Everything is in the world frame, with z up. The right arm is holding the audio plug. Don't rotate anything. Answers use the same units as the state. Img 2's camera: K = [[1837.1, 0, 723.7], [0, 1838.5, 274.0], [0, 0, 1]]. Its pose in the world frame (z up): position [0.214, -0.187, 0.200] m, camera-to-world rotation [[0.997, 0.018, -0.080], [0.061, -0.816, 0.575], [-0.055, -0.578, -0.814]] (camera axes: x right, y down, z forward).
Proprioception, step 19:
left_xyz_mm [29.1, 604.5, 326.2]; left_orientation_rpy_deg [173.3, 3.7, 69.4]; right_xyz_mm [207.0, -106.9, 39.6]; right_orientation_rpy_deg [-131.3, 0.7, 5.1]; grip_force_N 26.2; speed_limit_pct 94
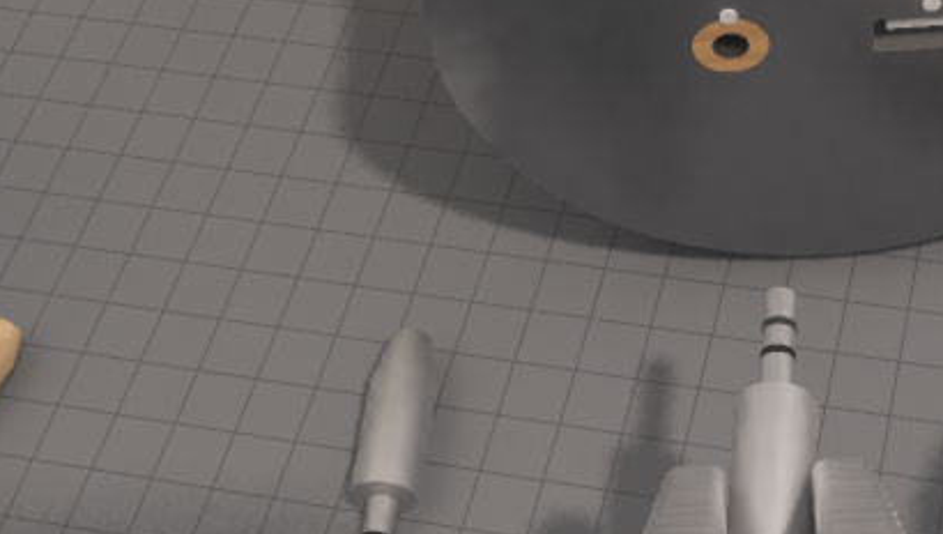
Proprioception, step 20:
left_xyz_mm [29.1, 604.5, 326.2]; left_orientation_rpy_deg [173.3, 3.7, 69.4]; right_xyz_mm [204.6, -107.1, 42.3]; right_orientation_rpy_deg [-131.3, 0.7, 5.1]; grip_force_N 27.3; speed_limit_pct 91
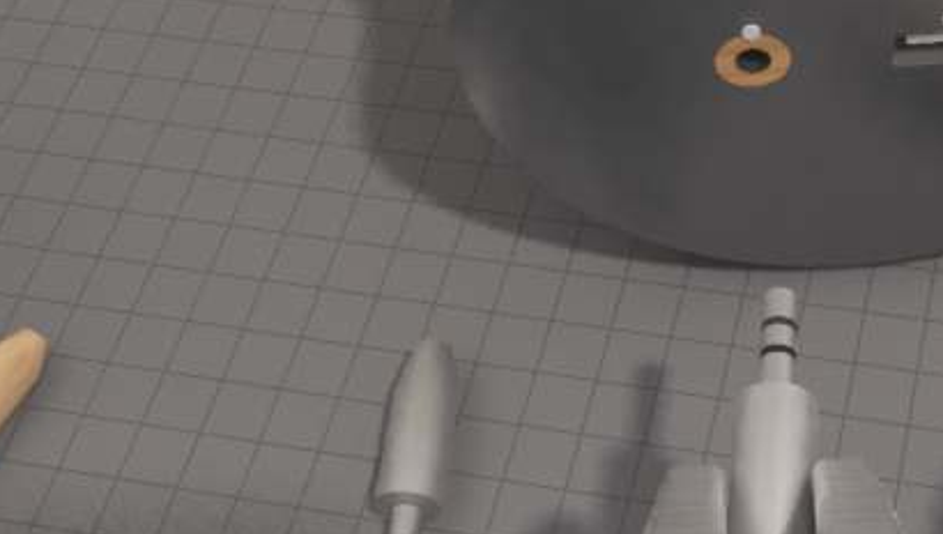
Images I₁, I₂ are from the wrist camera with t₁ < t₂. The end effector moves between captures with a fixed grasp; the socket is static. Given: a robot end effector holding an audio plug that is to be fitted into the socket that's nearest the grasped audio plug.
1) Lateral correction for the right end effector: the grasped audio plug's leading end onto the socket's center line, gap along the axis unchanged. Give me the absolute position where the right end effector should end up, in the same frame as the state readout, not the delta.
[203.3, -107.2, 42.4]

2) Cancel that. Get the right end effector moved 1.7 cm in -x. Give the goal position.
[187.6, -107.1, 42.3]
